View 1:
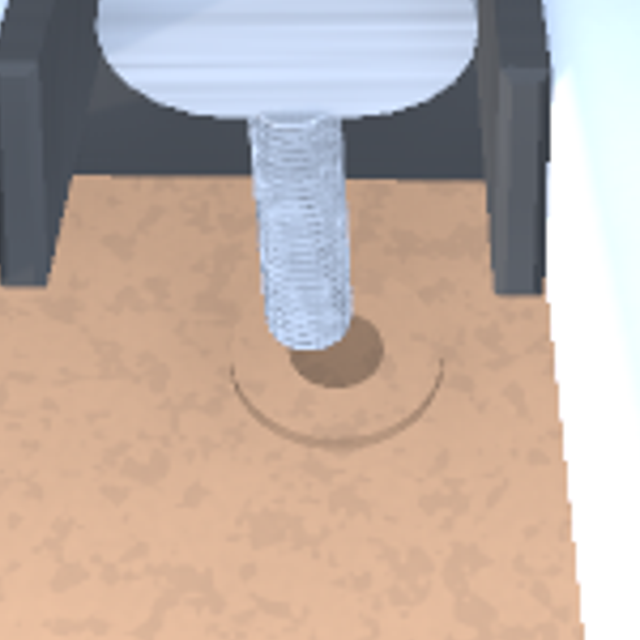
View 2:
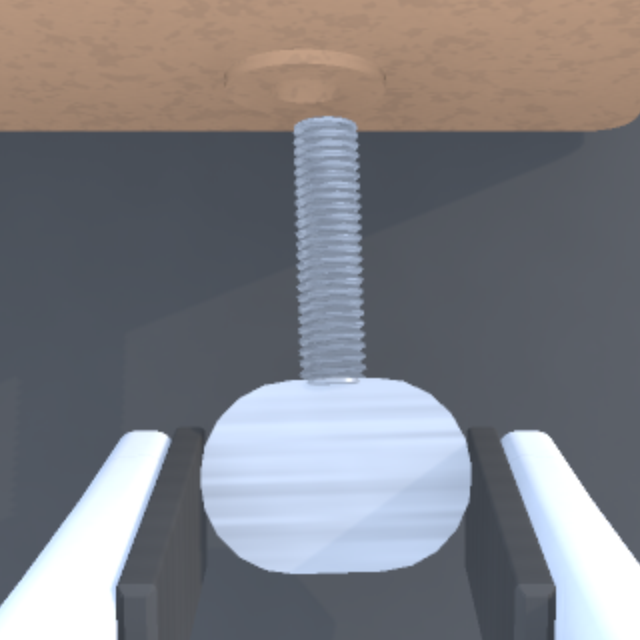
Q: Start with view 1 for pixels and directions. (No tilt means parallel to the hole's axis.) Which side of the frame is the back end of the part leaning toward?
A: Left
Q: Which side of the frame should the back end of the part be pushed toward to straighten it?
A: Right
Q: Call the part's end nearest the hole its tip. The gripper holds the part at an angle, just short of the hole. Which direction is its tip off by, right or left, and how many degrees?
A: Right, 2 degrees
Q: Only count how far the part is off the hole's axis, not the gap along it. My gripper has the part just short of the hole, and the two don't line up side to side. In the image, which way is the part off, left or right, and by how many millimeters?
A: Left, 1.5 mm
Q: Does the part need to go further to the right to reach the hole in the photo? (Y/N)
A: Y
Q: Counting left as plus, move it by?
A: -1.5 mm
